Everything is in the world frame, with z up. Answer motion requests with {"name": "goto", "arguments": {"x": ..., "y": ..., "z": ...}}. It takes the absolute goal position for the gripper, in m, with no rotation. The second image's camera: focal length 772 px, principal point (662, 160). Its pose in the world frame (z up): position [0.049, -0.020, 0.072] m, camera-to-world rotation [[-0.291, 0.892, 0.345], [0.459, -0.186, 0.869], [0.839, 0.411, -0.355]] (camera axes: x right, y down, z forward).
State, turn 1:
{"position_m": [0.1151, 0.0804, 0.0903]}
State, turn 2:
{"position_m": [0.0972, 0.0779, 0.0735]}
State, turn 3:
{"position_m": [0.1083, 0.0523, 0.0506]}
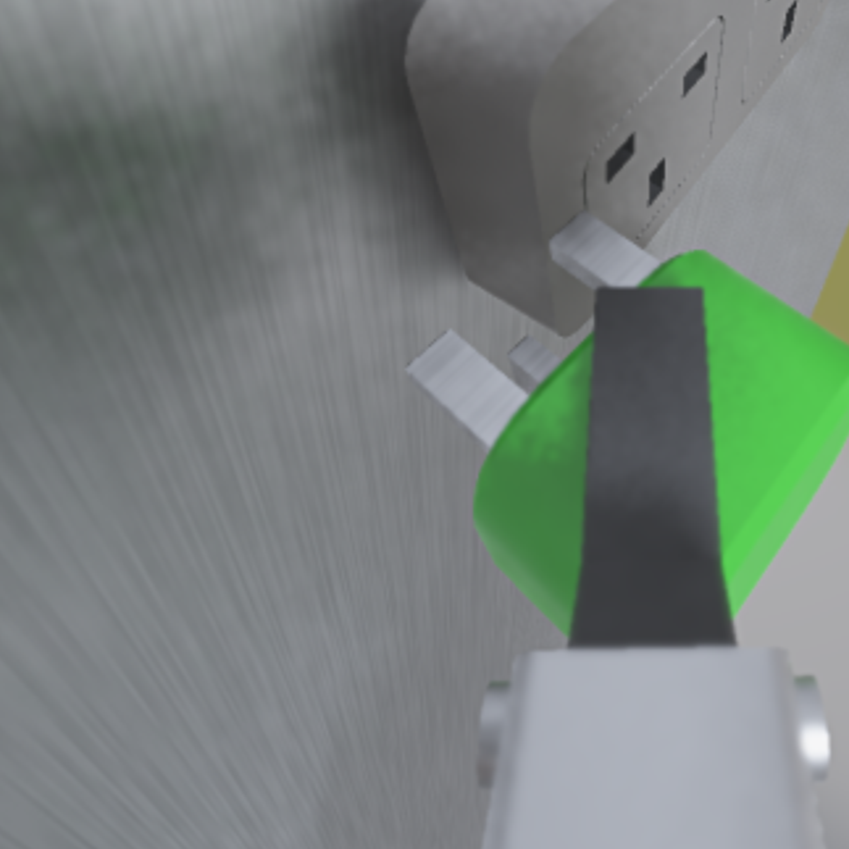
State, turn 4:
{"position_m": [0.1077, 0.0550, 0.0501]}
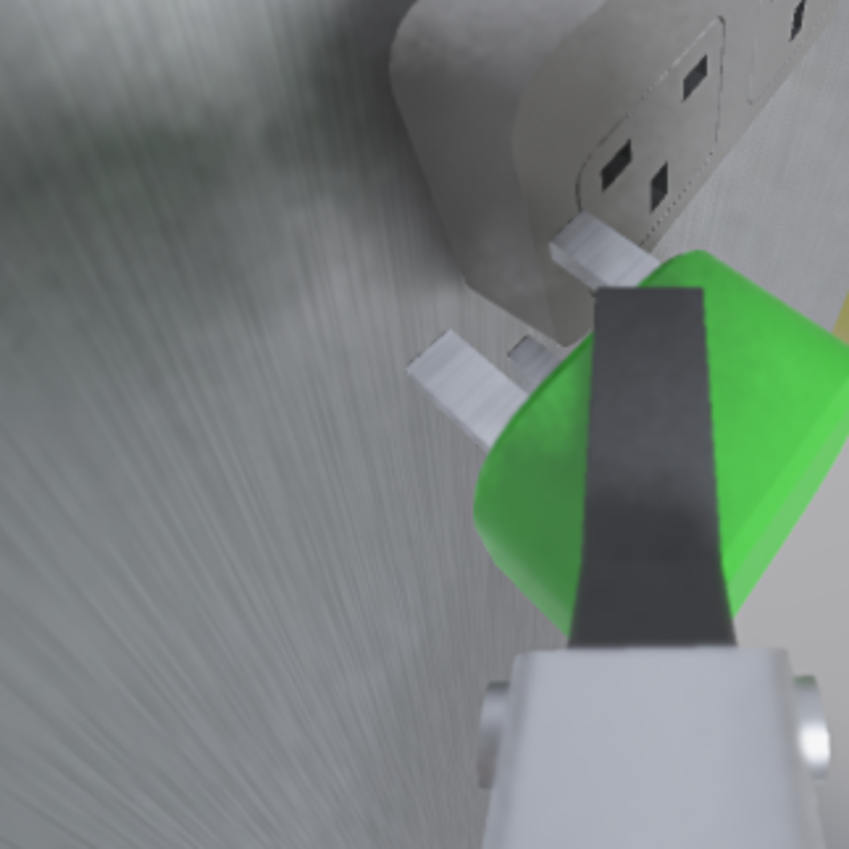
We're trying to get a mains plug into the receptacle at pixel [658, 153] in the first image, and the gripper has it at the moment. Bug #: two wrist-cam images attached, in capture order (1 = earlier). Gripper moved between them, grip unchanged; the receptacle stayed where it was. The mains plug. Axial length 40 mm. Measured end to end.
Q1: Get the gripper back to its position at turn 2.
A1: {"name": "goto", "arguments": {"x": 0.0972, "y": 0.0779, "z": 0.0735}}
